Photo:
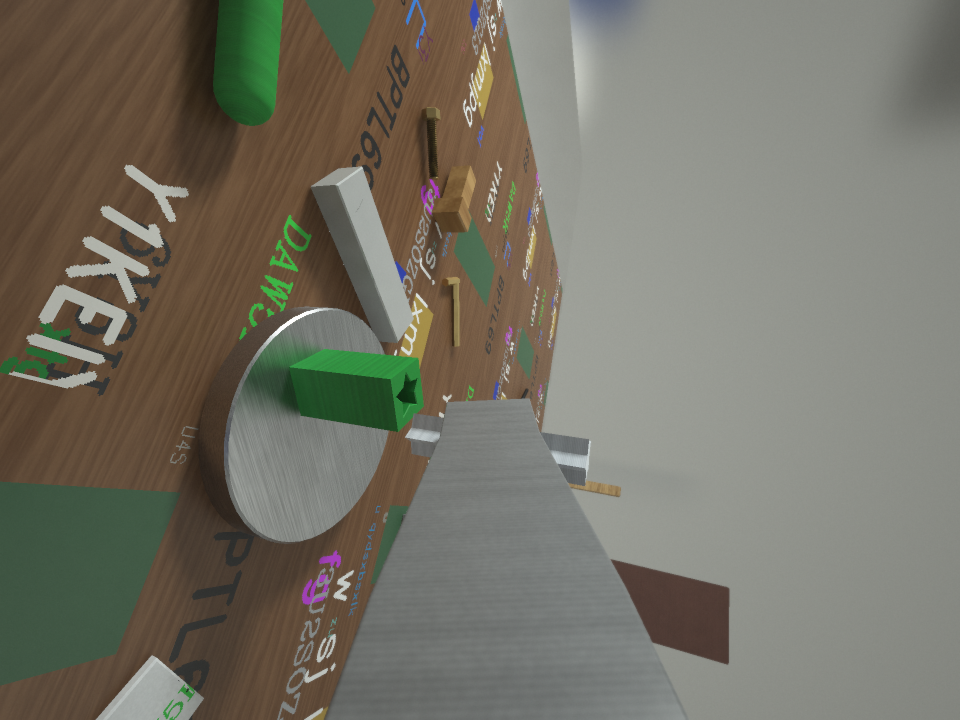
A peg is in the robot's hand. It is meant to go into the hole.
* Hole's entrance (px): (408, 393)
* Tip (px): (415, 432)
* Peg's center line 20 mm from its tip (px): (480, 442)
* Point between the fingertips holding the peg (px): (489, 438)
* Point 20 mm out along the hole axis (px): (461, 400)
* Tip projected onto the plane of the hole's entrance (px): (373, 425)
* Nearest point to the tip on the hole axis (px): (446, 398)

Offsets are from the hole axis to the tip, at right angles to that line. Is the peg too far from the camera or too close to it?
Too close to the camera, by 17.9 mm.

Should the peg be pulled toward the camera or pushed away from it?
pushed

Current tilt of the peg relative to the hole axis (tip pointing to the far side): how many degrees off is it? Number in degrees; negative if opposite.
0
